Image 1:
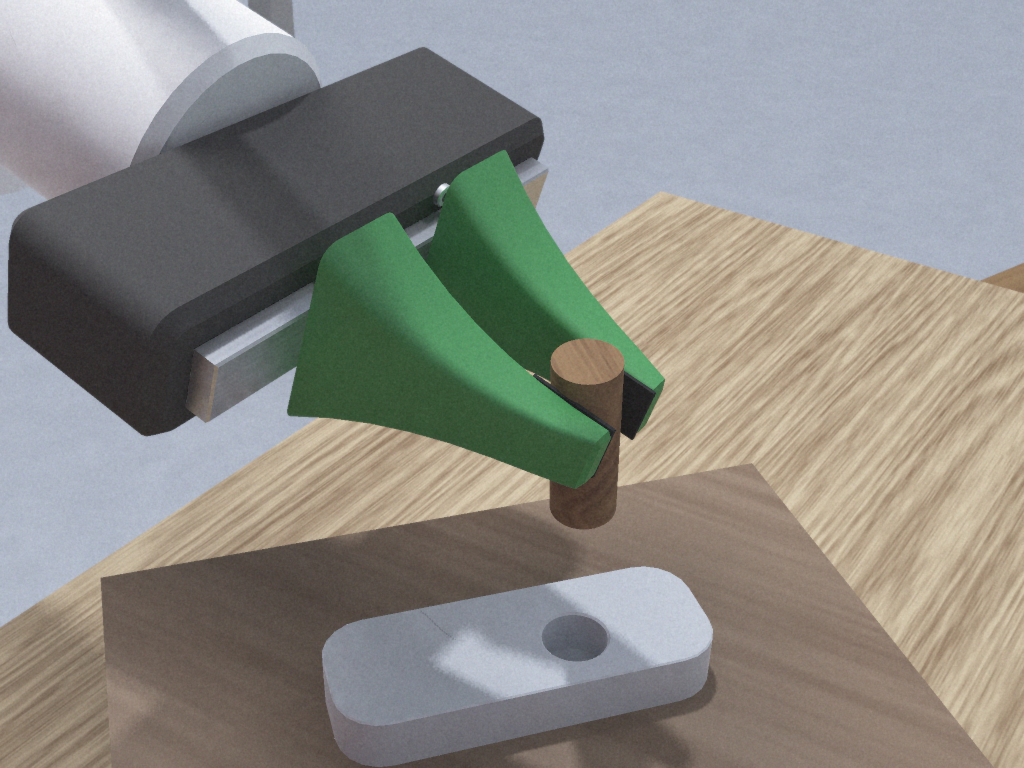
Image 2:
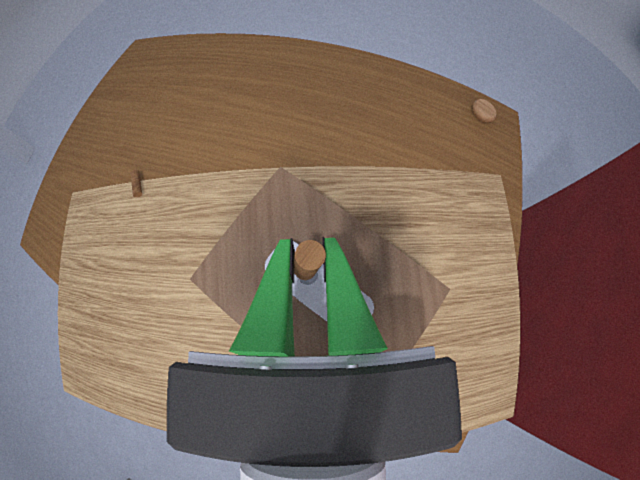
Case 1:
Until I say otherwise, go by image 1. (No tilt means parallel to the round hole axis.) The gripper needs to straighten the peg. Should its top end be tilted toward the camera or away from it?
away

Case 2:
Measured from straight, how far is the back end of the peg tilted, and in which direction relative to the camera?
8°, toward the camera
